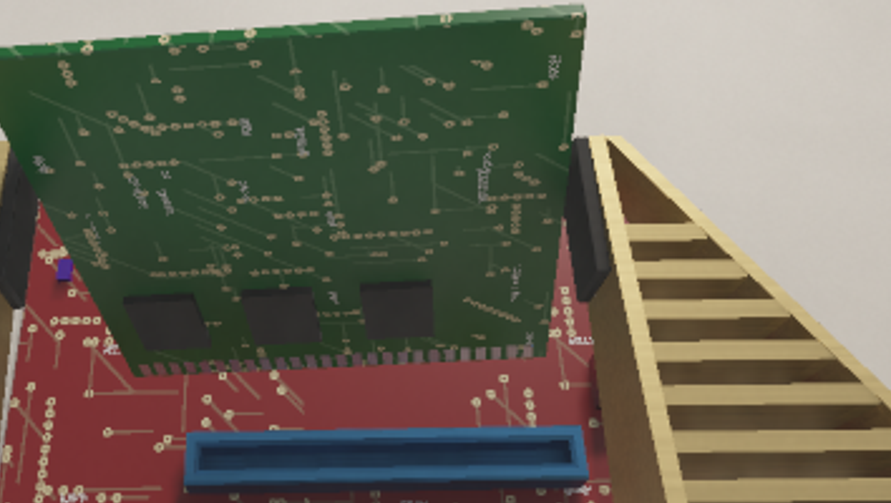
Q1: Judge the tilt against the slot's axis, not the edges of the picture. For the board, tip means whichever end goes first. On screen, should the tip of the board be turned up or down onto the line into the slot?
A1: up

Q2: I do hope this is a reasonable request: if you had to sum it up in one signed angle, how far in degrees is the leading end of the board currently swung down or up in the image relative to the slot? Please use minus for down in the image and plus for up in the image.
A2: -7°

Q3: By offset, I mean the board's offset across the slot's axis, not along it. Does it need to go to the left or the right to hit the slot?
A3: right

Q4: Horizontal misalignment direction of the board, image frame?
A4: left

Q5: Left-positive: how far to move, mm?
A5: -7.0 mm

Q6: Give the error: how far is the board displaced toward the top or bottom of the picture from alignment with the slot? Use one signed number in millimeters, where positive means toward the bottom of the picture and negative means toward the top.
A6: -5.0 mm

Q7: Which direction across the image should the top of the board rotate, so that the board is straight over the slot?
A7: Right

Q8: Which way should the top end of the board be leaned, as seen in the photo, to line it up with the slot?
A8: Right

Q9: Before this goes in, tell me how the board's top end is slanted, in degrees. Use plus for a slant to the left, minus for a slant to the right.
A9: +5°
